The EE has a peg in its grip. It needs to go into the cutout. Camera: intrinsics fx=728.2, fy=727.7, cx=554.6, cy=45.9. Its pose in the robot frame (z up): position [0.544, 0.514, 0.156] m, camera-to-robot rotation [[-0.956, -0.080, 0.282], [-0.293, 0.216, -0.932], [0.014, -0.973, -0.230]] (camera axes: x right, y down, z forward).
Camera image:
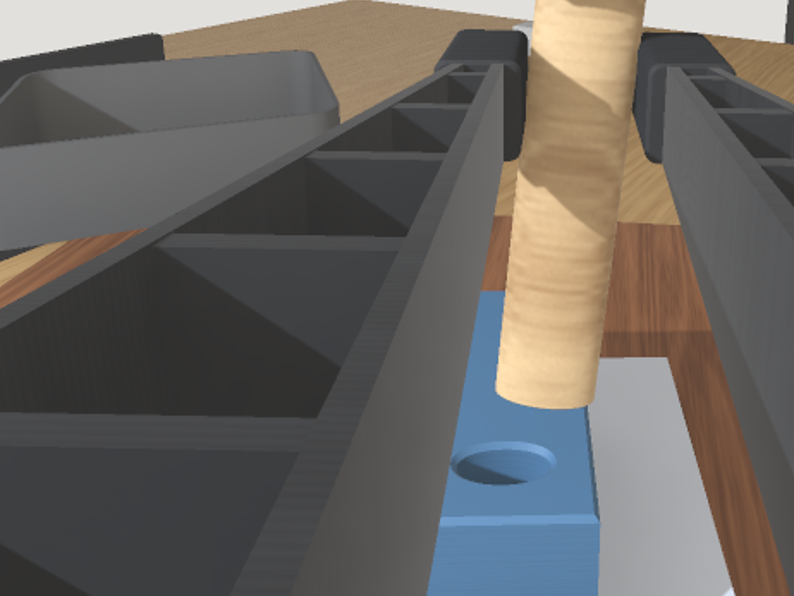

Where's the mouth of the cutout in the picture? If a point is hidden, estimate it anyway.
(503, 462)
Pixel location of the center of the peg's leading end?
(544, 395)
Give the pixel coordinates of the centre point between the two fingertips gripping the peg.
(580, 73)
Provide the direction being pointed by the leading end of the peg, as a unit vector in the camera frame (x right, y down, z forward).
[-0.11, 0.98, 0.17]
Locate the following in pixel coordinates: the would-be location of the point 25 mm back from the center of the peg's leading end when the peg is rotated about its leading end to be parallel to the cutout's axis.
(546, 250)
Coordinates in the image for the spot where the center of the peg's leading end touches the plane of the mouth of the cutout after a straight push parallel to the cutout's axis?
(543, 495)
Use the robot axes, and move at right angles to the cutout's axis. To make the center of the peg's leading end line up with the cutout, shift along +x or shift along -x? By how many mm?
+x, 8.6 mm
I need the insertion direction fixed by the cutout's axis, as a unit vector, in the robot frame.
[0.00, 0.00, -1.00]
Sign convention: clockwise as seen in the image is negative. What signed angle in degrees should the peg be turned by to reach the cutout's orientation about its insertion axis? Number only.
2
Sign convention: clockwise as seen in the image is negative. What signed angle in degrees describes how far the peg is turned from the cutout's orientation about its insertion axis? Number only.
-2
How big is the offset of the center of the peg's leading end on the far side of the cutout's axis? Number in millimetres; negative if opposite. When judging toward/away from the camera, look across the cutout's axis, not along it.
-7.0
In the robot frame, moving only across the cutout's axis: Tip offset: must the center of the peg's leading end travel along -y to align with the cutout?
Yes
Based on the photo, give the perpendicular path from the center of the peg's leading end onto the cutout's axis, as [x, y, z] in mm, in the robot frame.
[8.6, -4.4, 0.0]
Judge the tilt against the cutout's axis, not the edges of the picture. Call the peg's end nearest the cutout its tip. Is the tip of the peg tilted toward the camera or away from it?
toward
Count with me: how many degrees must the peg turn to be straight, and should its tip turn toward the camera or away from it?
3 degrees, away from the camera.
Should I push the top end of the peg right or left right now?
Left
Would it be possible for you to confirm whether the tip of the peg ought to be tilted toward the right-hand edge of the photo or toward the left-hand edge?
It ought to be tilted toward the right-hand edge.
